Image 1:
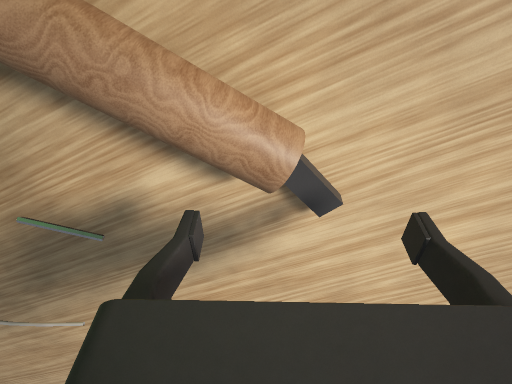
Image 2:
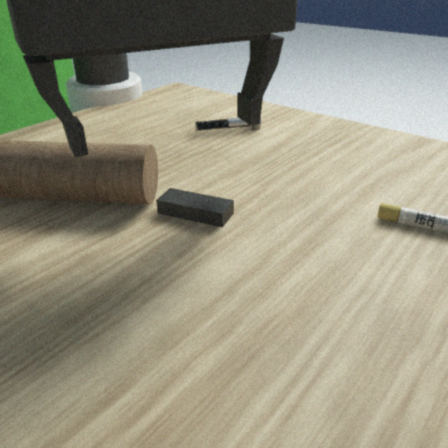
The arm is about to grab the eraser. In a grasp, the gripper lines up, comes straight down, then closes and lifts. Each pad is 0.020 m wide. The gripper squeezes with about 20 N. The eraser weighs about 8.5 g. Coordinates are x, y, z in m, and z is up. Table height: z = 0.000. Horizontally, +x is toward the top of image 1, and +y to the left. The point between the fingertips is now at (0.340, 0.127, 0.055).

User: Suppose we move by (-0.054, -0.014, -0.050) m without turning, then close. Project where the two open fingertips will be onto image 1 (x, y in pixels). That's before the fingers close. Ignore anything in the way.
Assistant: (238, 226) and (380, 227)

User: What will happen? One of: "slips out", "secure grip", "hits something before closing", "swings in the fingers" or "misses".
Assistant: misses
